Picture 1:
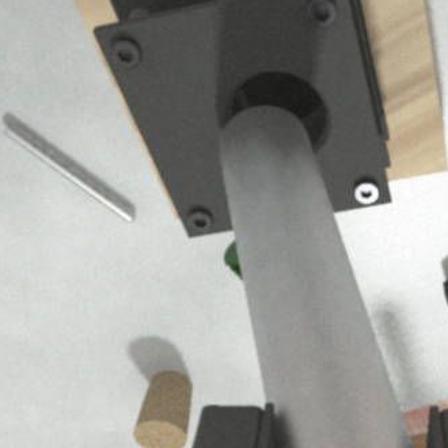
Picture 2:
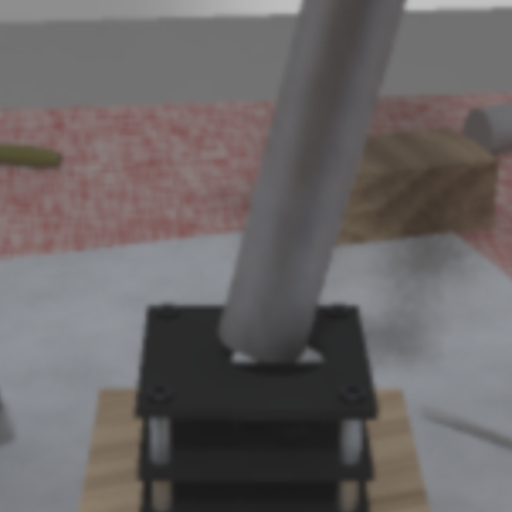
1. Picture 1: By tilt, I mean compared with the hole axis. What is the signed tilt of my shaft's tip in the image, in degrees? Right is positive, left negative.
-12°
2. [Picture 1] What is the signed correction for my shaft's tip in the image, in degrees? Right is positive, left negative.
12°
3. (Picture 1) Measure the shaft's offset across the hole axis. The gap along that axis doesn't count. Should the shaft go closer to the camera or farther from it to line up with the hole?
Closer
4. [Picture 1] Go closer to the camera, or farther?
Closer.
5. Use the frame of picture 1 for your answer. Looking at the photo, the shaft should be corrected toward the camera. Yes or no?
Yes
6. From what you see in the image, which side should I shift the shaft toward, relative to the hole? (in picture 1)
The right
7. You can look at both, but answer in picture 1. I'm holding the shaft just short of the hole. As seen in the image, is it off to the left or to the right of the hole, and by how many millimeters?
To the left, 2 mm
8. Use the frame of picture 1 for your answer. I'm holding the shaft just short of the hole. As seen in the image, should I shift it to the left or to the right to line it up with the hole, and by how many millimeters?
To the right, 2 mm
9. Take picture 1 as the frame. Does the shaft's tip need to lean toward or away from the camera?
It needs to lean toward the camera.
